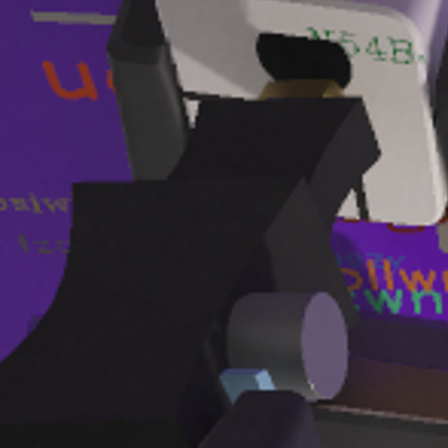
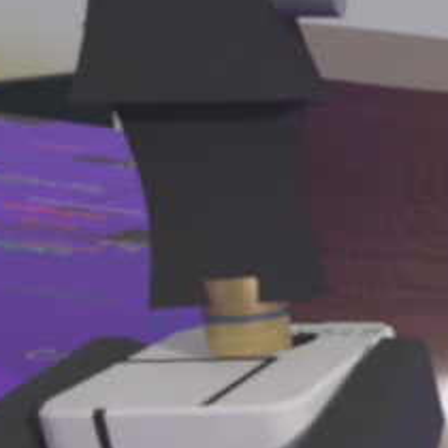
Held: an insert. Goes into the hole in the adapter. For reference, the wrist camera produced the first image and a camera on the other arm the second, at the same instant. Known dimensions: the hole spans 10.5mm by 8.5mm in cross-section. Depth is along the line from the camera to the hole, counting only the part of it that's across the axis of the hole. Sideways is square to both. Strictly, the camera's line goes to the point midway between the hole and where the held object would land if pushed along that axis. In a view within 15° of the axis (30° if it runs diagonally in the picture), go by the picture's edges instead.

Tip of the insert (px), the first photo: (308, 98)
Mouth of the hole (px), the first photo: (304, 60)
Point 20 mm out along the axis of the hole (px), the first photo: (252, 178)
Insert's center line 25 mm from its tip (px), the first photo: (236, 228)
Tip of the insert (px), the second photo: (251, 349)
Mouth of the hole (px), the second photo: (273, 340)
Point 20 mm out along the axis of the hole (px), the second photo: (242, 184)
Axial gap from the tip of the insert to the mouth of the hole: 0 mm
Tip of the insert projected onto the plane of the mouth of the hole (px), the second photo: (252, 353)
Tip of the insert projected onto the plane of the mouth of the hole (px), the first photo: (309, 96)
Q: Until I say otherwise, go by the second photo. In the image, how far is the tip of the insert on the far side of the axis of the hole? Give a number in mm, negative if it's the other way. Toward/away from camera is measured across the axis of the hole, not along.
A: -4
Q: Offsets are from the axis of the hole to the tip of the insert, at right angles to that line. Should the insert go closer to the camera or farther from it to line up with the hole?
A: Farther
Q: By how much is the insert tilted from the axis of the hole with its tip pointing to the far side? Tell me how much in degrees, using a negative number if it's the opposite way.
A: -6.2
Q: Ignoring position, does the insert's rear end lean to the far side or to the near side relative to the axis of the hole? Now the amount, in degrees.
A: 6.2 degrees to the far side
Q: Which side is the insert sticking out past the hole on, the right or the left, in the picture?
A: left
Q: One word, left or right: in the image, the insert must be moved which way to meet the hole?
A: right
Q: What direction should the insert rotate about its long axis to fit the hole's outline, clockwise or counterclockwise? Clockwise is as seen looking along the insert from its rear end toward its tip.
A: Clockwise
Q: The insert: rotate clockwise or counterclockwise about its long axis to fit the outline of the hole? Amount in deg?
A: 11.1 degrees clockwise
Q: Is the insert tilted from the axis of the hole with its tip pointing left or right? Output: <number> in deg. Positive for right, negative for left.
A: -2.3
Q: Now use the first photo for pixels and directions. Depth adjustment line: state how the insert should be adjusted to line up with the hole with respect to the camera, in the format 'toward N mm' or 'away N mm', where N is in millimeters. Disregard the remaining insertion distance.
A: toward 5 mm
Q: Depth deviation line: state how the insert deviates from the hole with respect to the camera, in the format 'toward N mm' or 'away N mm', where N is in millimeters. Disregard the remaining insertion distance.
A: away 5 mm
